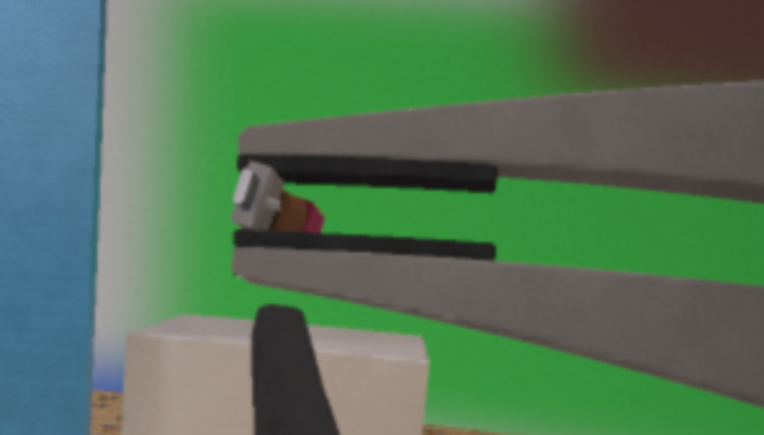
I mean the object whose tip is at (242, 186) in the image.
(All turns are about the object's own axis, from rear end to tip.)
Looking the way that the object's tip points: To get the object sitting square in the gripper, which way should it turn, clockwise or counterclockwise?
clockwise
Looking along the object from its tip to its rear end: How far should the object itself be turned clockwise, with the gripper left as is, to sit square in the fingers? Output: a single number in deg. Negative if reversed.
-16
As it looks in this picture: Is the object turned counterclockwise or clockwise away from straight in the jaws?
clockwise
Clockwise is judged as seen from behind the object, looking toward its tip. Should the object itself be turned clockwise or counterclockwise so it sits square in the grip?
clockwise
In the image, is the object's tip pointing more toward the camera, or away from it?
toward
